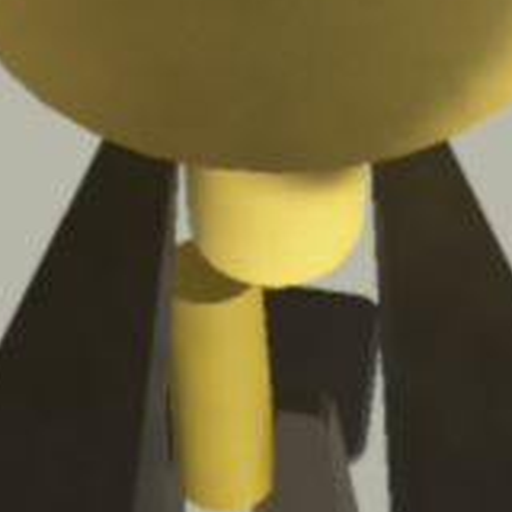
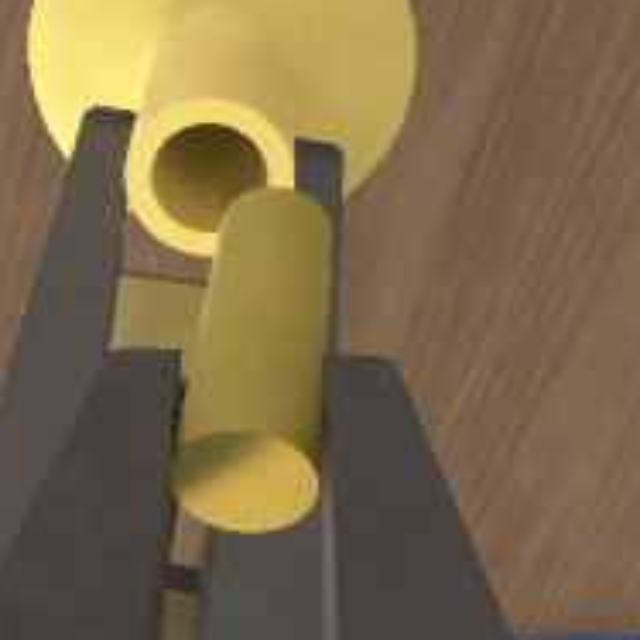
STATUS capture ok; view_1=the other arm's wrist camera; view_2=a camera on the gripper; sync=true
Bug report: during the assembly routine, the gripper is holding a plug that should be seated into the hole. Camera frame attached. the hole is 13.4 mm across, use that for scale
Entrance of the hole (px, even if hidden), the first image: x=274, y=209
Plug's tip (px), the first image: x=209, y=268
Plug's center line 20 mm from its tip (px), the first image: x=219, y=387
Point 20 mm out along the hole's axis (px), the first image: x=274, y=304
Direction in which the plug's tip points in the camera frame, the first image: [-0.03, -0.83, -0.55]
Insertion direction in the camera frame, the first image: [0.01, -0.66, -0.75]
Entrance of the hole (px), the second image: x=209, y=178
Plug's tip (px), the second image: x=276, y=231
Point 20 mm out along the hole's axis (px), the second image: x=201, y=253
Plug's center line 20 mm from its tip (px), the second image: x=259, y=361
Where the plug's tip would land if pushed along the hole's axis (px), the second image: x=276, y=184
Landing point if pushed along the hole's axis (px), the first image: x=205, y=205
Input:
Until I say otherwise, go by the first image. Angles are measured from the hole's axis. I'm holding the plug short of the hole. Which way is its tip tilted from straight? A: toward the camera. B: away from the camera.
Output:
B
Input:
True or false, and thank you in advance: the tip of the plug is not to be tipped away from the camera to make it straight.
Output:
True
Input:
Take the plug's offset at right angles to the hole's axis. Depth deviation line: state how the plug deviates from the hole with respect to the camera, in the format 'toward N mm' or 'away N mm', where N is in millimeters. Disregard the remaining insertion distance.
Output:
away 1 mm
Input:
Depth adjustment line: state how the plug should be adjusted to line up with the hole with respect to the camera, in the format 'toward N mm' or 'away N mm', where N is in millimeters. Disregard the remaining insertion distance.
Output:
toward 1 mm
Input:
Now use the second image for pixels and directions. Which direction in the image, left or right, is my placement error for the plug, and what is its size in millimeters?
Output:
Right, 8 mm
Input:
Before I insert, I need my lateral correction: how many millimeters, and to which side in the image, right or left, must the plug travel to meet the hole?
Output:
8 mm, left
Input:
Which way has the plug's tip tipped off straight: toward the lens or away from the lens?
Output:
Toward the lens, by 15°.
